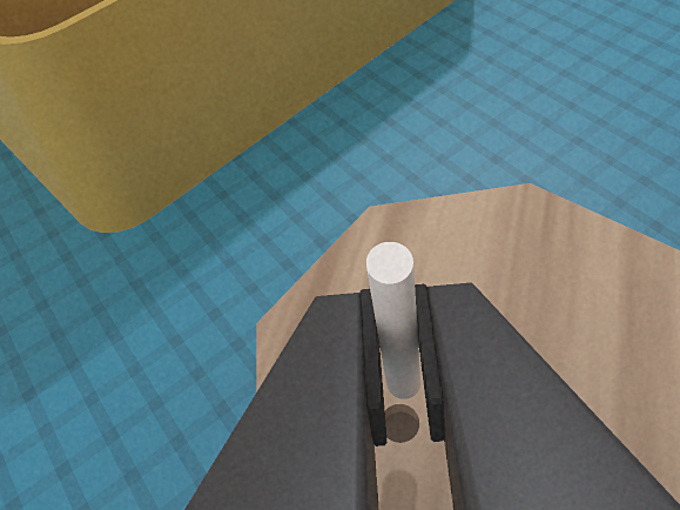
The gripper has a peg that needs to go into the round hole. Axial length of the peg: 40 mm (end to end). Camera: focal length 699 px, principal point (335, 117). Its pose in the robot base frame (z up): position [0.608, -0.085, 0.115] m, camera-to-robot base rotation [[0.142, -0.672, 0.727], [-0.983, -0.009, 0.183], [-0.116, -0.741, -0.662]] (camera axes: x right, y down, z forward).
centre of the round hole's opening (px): (399, 422)
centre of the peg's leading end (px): (403, 381)
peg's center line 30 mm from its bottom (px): (393, 298)
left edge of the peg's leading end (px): (386, 383)
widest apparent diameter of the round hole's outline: 39 px
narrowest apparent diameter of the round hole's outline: 38 px
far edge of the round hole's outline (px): (397, 404)
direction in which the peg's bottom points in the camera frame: [0.12, 0.65, 0.75]
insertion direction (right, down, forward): [0.12, 0.74, 0.66]
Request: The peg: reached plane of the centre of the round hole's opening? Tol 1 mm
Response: no
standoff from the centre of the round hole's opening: 13.9 mm
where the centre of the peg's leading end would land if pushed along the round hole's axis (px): (407, 419)
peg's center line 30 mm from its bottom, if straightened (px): (392, 273)
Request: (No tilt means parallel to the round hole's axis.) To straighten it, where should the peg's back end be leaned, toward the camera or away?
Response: It should be leaned away from the camera.
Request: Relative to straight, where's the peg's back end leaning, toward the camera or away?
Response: It's leaning toward the camera.
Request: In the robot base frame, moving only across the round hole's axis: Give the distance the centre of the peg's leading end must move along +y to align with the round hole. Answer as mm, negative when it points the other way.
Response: 1.3
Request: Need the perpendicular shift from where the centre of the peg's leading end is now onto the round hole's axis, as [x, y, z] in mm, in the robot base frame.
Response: [-0.7, 1.3, 0.0]
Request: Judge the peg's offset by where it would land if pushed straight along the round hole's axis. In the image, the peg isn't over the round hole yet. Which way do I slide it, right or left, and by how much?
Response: Left, 1.4 mm
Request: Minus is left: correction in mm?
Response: -1.4 mm
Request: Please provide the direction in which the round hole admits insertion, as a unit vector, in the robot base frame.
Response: [0.00, 0.00, -1.00]
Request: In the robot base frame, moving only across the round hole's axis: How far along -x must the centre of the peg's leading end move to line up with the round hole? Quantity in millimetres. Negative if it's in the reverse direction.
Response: 0.7
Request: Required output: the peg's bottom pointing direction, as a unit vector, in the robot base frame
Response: [0.13, 0.02, -0.99]
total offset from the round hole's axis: 1.5 mm
